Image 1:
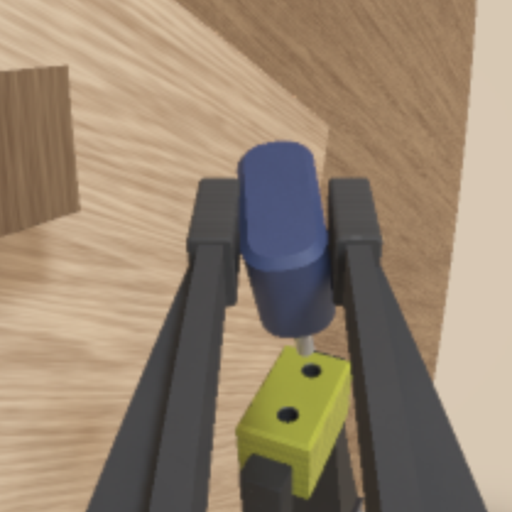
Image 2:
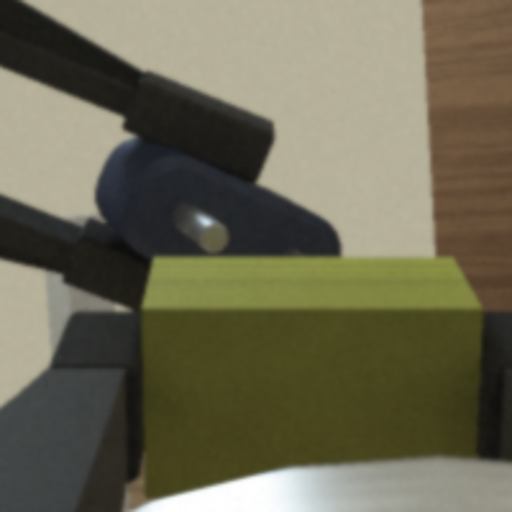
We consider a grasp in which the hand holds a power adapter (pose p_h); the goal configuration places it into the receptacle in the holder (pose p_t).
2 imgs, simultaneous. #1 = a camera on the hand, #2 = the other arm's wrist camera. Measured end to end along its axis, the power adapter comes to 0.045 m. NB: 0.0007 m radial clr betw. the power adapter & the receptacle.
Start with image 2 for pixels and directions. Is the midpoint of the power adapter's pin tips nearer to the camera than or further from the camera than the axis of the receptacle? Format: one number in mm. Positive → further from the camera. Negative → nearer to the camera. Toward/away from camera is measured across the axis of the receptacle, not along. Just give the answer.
-2.0
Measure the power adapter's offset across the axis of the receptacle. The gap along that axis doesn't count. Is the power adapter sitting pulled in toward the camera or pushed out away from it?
Pulled in toward the camera, 2.0 mm.
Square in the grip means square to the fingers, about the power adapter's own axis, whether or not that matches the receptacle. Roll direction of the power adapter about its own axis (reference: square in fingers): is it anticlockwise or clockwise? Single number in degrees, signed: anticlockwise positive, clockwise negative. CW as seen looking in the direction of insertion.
+4
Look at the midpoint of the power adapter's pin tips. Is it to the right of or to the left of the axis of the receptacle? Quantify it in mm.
left, 3.3 mm
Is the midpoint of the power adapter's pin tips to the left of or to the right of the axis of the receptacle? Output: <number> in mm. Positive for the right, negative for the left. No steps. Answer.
-3.3
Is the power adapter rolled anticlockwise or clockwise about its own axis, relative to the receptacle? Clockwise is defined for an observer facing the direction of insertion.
anticlockwise
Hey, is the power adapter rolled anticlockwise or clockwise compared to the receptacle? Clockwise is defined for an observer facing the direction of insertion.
anticlockwise
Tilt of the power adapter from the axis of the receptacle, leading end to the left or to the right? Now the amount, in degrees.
right, 16°
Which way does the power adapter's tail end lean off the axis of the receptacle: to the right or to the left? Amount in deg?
left, 16°
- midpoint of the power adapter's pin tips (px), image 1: (302, 319)
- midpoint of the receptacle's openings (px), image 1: (300, 391)
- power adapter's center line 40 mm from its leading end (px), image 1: (281, 211)
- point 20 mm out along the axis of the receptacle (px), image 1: (300, 342)
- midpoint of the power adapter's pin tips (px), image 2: (271, 262)
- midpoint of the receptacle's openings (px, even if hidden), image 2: (303, 333)
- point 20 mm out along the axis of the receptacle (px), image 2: (298, 293)
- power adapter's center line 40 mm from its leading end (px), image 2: (203, 214)
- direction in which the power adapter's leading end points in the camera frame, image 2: [0.27, 0.23, -0.93]
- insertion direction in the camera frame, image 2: [0.00, 0.27, -0.96]
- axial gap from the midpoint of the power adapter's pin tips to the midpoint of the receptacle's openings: 31.6 mm
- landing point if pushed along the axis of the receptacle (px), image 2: (276, 321)
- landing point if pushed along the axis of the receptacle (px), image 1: (300, 401)
